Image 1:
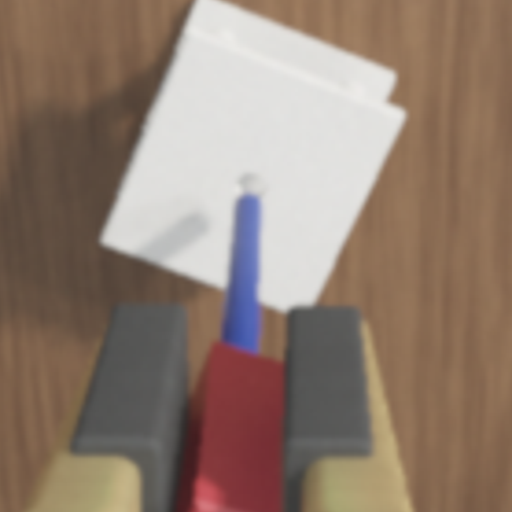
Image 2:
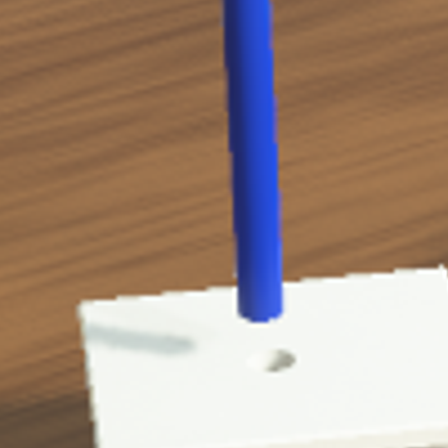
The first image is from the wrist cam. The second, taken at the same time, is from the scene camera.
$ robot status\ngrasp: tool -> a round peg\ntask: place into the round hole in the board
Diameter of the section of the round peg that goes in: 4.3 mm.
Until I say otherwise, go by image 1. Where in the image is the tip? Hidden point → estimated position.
x=248, y=206

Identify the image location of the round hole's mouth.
x=251, y=186

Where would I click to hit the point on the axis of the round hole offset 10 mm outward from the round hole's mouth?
x=248, y=217

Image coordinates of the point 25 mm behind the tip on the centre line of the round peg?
x=242, y=294

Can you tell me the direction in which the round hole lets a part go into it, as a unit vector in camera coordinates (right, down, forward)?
[-0.01, -0.31, 0.95]

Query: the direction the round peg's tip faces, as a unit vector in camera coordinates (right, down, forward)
[-0.03, -0.31, 0.95]

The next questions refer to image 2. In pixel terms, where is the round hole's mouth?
x=272, y=360

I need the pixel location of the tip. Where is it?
x=261, y=312

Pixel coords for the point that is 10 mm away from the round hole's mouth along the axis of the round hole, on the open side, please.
x=265, y=263

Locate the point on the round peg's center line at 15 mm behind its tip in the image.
x=253, y=163

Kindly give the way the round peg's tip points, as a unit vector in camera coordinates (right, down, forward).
[0.04, 0.87, 0.49]

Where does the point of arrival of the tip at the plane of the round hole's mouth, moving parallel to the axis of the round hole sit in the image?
x=264, y=361

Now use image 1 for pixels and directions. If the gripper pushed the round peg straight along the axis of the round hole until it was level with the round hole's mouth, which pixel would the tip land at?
x=249, y=191

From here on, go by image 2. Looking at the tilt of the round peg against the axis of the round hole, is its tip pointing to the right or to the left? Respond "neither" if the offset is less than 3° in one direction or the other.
neither

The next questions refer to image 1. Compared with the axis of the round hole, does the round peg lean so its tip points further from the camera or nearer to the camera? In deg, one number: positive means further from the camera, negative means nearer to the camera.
1

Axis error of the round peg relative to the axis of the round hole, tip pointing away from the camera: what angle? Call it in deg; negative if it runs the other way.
1
